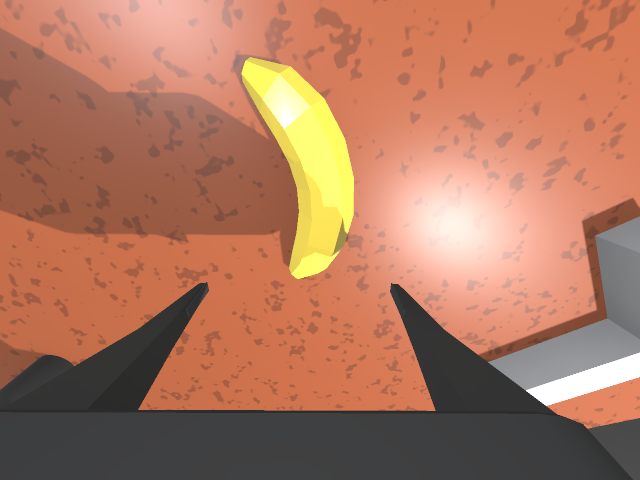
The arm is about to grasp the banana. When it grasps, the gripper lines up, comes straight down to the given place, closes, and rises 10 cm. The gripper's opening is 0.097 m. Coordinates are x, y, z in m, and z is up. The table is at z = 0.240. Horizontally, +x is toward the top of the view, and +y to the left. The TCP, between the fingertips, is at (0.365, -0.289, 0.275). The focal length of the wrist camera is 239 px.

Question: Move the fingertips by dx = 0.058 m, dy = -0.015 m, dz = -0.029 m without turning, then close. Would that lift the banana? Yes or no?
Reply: Yes

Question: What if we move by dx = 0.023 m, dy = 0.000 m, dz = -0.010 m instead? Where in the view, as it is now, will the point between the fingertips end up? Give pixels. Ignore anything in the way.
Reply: (299, 240)

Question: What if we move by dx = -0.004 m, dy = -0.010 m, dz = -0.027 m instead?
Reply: (317, 266)

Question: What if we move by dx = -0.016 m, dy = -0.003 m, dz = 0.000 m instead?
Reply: (306, 310)

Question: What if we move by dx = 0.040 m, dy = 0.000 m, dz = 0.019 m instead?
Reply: (292, 230)

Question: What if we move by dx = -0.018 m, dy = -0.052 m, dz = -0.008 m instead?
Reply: (388, 303)

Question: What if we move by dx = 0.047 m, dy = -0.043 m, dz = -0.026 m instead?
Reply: (377, 187)

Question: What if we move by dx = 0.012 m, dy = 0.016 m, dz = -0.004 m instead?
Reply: (269, 263)
